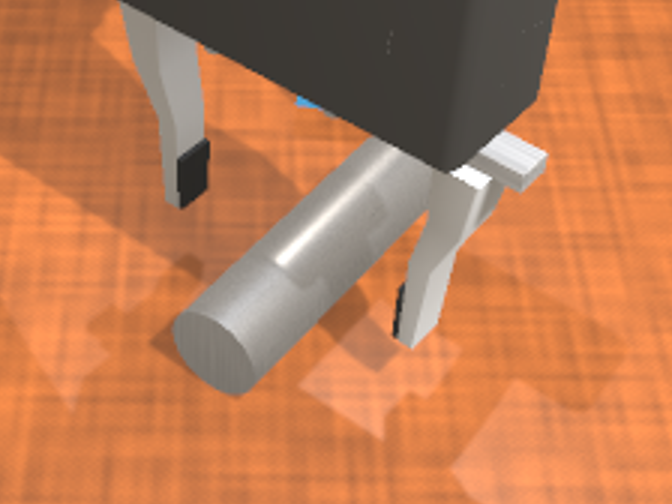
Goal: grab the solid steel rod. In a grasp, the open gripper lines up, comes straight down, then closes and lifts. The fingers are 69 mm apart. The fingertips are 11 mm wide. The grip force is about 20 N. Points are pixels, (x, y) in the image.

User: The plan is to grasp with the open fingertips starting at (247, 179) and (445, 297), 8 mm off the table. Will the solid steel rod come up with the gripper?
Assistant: Yes
